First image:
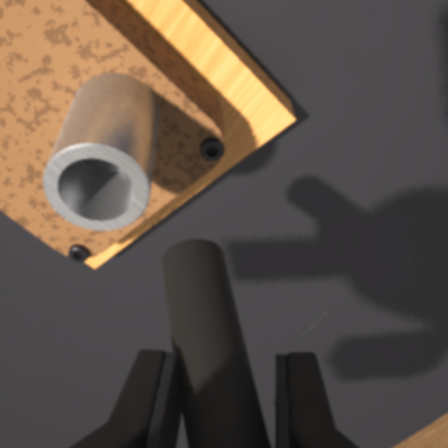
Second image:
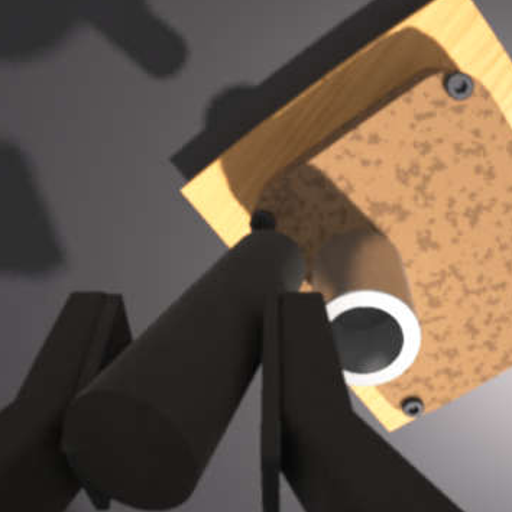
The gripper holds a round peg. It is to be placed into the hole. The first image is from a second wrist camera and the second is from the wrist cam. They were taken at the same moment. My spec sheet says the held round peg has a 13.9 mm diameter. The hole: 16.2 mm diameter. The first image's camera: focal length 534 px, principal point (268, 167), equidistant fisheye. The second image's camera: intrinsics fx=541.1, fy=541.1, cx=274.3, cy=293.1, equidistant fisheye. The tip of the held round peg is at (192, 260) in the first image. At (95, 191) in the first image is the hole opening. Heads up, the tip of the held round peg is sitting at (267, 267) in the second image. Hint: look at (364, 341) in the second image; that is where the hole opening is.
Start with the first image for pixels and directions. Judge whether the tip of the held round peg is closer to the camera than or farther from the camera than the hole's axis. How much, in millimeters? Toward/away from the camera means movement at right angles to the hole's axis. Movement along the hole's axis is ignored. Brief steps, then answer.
The first image: leading end at (192, 260), hole at (95, 191)
The second image: leading end at (267, 267), hole at (364, 341)
Let g be the gap along the axis, d the offset away from the first image's camera, and s the offset to the right in the first image
s ≈ 22.0 mm
In the first image it looks 9.5 mm out along the axis: 0.64 g + 0.76 d - 0.12 s = 9.5
In the second image it looks -14.2 mm out along the axis: 0.54 g - 0.78 d - 0.31 s = -14.2
Solving: g = 4.2 mm, d = 12.4 mm
Answer: Farther, 12.4 mm

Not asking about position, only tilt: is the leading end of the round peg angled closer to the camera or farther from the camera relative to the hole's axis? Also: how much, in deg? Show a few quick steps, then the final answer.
If it were straight, the round peg would be seen about 46° from end-on
It's seen about 51° from end-on
Its tail end leans 51 - 46 = 5° farther from the camera, so its leading end points closer to the camera
Answer: Closer, 5 degrees

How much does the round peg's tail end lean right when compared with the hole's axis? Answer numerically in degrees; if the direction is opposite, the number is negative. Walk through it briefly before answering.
Leading end at (192, 260)
30 mm back along its center line: (216, 384)
If it were straight, that would be at (194, 379)
The difference has a component of 23.9 px right
At about 5.5 px/mm, that's 23.9 / 5.5 = 4.3 mm
Its tail end leans asin(4.3 / 30) = 8° that way, so its leading end points left
Answer: 8
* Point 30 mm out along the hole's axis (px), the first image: (70, 304)
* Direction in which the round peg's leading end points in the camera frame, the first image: [-0.23, -0.65, 0.73]
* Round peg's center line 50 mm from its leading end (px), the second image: (143, 432)
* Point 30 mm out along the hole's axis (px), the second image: (370, 447)
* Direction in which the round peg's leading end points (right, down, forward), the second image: [0.23, -0.36, 0.90]
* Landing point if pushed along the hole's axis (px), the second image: (269, 257)
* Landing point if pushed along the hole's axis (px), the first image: (192, 246)
